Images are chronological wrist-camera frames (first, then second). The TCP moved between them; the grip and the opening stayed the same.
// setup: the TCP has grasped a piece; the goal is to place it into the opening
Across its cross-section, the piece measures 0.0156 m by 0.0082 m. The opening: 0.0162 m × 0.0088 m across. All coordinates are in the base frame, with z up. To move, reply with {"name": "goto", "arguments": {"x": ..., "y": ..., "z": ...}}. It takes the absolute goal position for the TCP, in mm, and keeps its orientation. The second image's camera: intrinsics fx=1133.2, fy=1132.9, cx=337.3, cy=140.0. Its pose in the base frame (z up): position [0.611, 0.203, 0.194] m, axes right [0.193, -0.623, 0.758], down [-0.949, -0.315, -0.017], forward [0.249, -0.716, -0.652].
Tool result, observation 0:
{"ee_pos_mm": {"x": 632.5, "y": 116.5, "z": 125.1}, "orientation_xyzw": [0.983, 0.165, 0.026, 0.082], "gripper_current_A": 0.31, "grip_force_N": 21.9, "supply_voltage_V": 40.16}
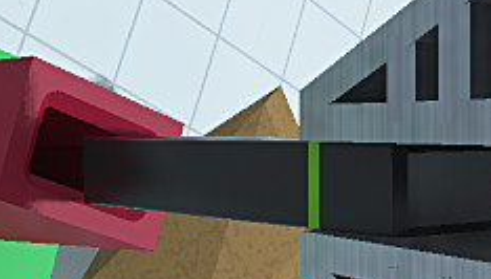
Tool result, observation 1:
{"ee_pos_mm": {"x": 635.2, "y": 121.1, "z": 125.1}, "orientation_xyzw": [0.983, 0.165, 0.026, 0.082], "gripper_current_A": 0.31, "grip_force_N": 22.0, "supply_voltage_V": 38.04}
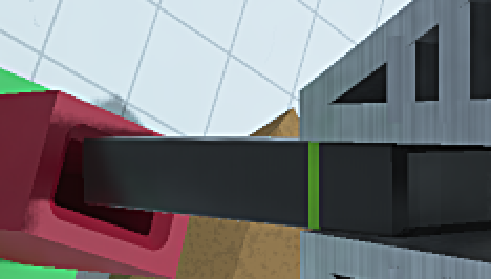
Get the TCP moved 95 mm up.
{"name": "goto", "arguments": {"x": 635.2, "y": 121.1, "z": 220.1}}
